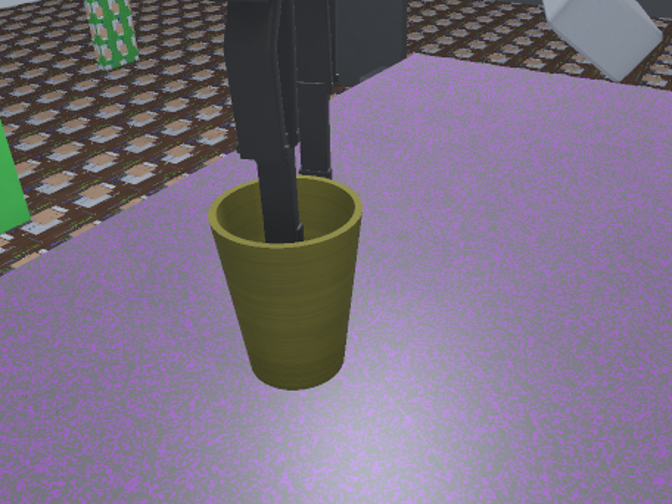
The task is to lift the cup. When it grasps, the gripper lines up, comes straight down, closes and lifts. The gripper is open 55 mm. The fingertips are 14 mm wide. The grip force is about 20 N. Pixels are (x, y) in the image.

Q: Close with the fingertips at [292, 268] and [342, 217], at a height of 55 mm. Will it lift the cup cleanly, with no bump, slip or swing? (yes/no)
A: yes
